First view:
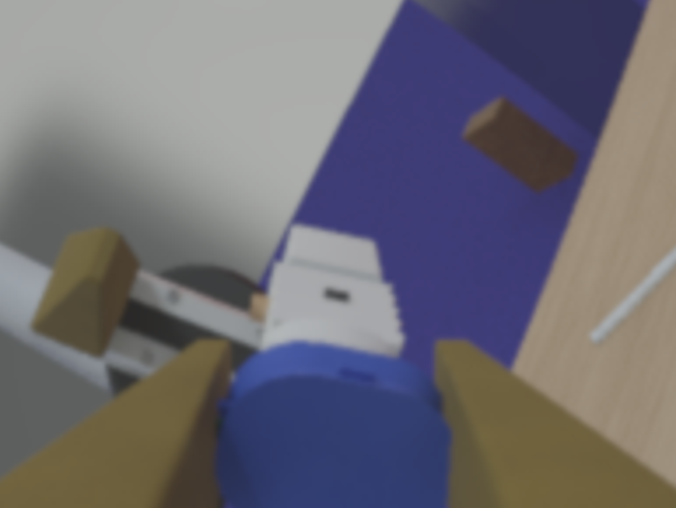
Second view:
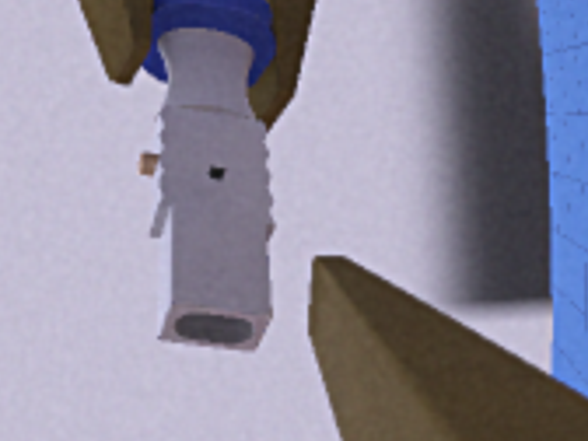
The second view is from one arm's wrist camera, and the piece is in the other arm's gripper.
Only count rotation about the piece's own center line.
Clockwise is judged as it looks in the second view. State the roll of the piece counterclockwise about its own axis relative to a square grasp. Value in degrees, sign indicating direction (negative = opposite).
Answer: 13
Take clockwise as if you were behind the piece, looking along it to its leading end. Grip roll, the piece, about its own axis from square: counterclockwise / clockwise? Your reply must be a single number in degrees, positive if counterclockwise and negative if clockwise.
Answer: -13
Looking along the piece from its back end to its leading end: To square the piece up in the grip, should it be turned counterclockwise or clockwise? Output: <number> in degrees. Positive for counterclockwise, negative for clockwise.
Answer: 13
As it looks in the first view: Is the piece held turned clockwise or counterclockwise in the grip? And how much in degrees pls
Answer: clockwise, 13°
